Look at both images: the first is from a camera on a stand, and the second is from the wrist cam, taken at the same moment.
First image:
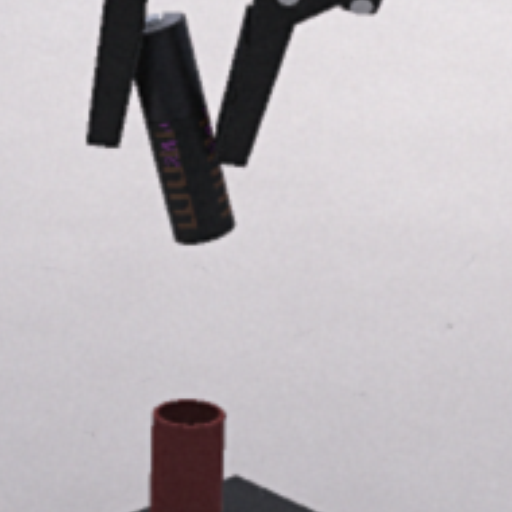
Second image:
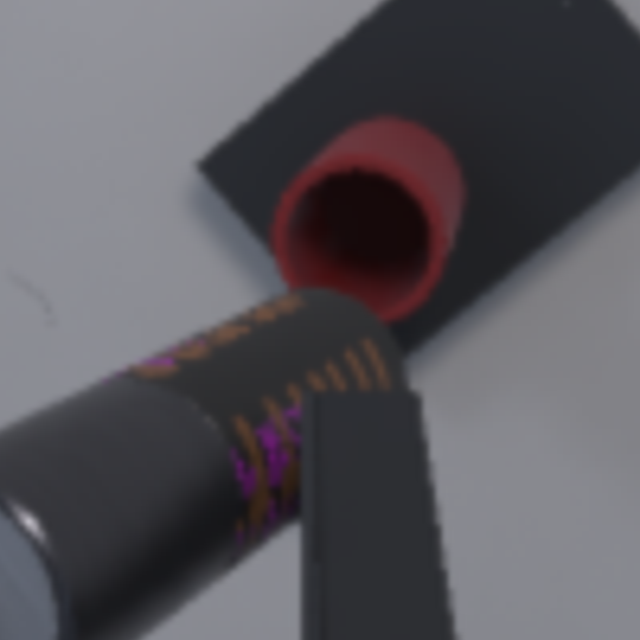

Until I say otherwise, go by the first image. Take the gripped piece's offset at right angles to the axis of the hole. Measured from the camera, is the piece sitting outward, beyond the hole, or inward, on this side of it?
Inward

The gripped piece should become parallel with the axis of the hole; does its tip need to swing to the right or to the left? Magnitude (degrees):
Left, 15.0°
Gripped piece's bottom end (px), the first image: [205, 233]
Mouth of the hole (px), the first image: [188, 412]
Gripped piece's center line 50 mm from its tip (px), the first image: [153, 22]
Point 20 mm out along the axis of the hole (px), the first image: [191, 333]
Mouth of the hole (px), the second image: [358, 241]
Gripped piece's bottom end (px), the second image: [320, 380]
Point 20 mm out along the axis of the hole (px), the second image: [334, 281]
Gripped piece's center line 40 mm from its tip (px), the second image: [47, 548]
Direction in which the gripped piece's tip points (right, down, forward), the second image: [0.40, -0.09, 0.91]
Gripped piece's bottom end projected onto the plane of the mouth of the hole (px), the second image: [379, 267]
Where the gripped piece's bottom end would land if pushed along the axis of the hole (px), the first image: [198, 417]

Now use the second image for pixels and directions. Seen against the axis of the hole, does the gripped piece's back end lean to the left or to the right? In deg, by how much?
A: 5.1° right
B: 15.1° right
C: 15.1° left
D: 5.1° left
C
